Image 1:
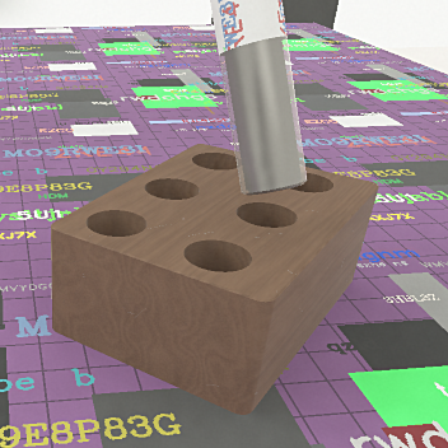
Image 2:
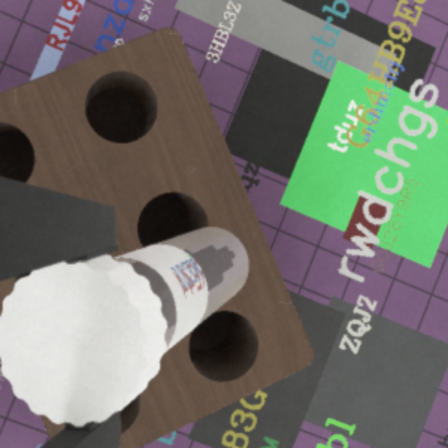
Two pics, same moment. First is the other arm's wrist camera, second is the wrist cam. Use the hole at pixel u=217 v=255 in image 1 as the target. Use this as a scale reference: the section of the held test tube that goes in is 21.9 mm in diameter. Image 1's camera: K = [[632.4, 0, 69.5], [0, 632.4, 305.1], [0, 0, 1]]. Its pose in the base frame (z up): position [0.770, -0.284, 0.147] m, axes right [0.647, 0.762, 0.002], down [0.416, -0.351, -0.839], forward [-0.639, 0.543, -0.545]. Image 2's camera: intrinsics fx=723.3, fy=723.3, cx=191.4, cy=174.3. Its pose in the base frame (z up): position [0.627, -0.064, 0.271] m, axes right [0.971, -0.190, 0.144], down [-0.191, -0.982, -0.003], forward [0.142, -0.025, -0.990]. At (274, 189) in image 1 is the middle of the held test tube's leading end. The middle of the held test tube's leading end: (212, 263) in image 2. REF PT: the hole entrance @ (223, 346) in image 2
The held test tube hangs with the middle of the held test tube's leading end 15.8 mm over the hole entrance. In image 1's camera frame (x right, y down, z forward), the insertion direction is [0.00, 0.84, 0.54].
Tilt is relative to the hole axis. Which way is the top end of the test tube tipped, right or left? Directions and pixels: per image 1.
It's tipped left.

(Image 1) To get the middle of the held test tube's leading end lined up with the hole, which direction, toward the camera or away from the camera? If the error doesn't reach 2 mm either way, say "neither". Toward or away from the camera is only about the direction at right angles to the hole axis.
Toward

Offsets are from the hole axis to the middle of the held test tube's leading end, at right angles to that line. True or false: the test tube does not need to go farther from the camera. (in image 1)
True

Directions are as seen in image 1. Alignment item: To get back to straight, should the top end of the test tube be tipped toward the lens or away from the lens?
The top end should be tipped 16° toward the lens.

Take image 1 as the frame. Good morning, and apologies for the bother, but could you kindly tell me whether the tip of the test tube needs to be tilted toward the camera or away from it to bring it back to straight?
Away
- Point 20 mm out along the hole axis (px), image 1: (225, 199)
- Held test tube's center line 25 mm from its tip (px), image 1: (263, 115)
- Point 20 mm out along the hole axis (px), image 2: (236, 362)
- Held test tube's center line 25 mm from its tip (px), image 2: (189, 277)
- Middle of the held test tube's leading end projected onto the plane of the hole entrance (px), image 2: (204, 257)
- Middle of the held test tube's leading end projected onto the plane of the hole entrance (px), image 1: (266, 230)
